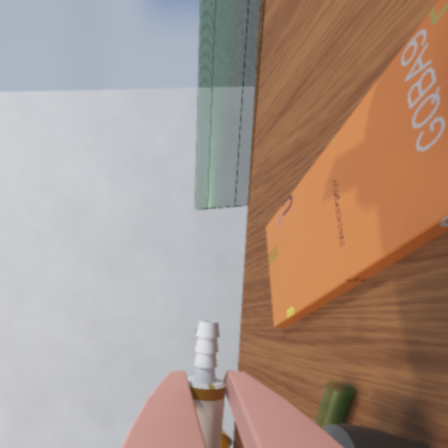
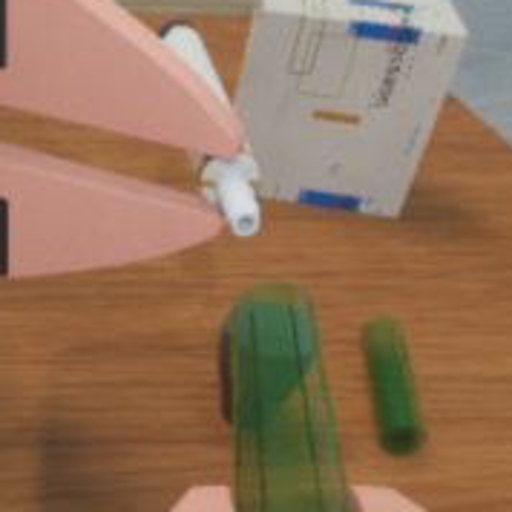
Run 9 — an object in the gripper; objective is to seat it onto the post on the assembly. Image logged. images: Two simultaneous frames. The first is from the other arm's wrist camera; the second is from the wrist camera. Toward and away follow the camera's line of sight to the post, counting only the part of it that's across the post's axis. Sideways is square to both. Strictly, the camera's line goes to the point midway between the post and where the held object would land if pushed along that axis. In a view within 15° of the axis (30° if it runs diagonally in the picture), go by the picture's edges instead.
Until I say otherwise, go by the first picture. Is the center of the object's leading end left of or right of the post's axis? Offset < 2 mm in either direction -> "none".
none
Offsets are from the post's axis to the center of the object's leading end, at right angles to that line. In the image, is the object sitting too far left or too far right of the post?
Right
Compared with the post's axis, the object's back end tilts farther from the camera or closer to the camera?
closer
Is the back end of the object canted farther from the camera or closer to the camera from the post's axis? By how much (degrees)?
closer, 11 deg
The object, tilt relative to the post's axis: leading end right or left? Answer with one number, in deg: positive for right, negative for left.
2
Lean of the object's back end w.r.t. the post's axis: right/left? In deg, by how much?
left, 2 deg
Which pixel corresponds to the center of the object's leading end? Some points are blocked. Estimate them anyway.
(221, 207)
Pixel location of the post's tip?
(208, 321)
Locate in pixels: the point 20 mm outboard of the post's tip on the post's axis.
(215, 229)
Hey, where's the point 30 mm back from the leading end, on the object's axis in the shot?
(230, 23)
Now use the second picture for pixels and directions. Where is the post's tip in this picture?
(246, 224)
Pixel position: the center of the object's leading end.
(272, 315)
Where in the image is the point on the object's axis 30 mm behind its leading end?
(286, 451)
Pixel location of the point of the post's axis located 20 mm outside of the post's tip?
(273, 296)
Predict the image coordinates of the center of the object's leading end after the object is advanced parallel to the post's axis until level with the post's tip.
(238, 226)
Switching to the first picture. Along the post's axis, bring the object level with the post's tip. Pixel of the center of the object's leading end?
(212, 322)
